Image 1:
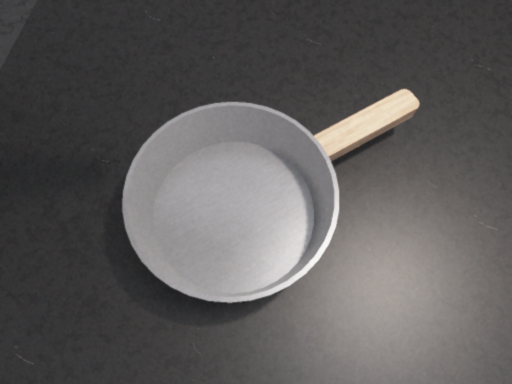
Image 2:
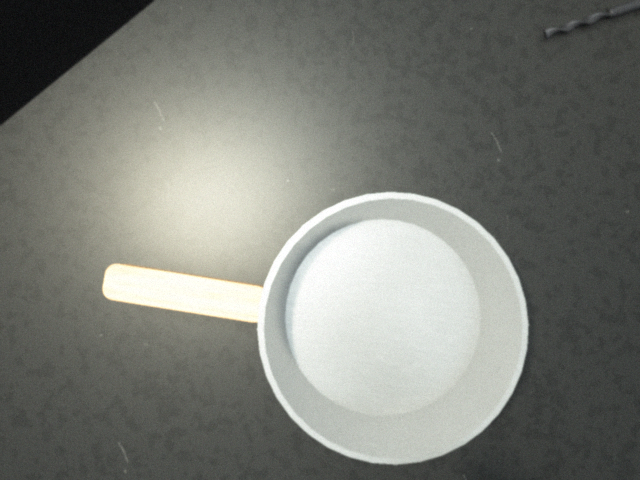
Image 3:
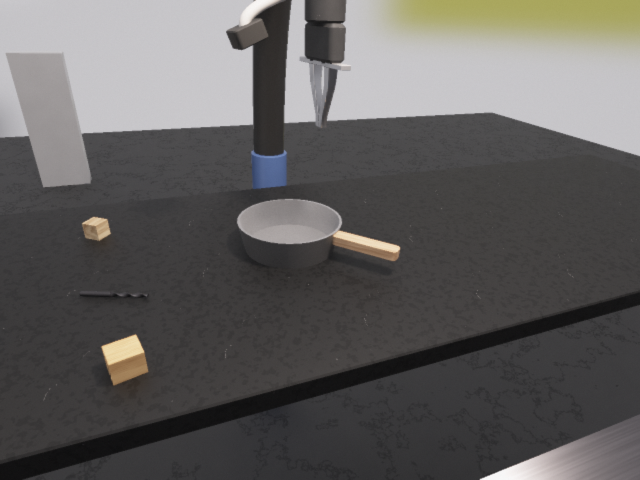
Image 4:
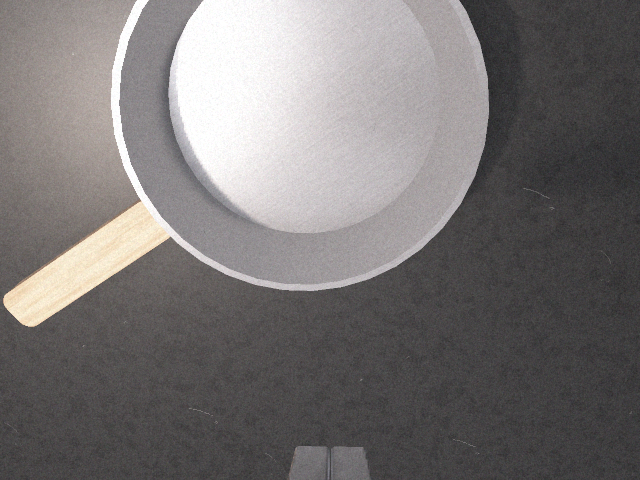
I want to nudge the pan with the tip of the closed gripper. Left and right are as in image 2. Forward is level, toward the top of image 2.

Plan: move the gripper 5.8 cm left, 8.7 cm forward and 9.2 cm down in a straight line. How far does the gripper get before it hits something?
All the way
